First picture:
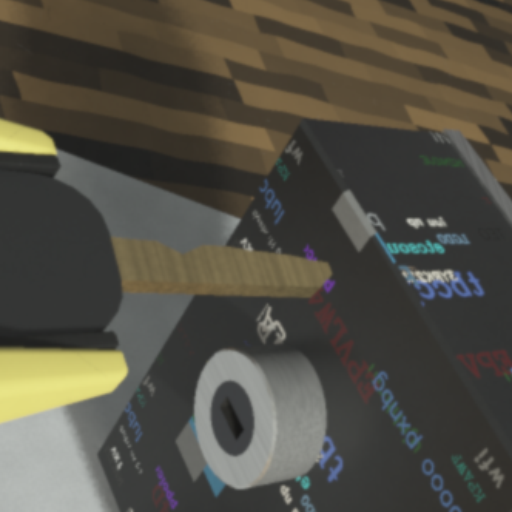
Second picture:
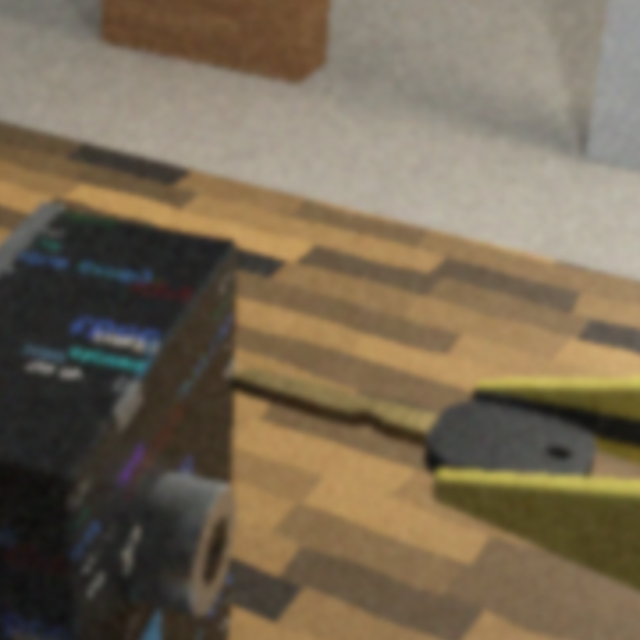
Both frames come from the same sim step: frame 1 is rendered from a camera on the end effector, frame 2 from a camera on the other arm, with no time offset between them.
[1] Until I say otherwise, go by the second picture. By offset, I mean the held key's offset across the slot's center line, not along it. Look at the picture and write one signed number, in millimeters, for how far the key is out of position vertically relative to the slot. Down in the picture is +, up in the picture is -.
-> -28.8 mm
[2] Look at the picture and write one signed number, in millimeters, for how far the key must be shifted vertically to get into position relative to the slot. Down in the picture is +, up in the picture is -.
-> +28.8 mm
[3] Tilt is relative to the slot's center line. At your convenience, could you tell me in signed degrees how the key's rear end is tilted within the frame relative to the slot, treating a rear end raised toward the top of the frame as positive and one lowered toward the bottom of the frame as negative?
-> -2.9°
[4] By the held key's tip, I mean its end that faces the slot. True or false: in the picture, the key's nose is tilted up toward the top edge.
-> True
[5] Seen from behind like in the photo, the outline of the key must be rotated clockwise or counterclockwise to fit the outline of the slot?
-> counterclockwise
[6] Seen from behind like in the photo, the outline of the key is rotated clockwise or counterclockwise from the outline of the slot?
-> clockwise
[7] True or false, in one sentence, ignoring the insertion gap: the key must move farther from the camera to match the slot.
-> True, it must move farther from the camera.
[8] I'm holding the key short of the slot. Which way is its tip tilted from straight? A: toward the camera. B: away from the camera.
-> B
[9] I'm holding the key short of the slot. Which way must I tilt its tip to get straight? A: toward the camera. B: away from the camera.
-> A
